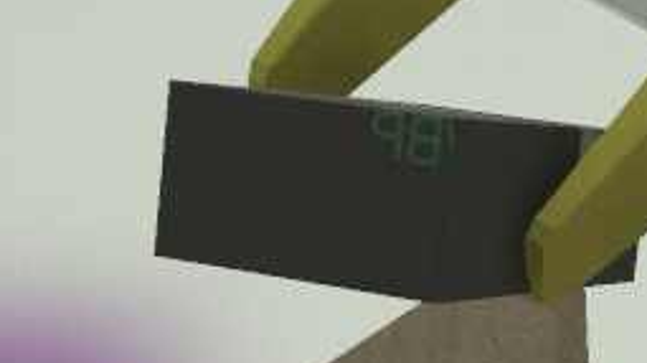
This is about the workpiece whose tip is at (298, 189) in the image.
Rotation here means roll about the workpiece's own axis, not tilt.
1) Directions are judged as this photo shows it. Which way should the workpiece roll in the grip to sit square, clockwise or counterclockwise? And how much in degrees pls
19 degrees clockwise
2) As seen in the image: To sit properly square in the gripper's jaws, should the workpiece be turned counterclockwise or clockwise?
clockwise
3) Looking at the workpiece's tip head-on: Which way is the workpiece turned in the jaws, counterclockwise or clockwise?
counterclockwise
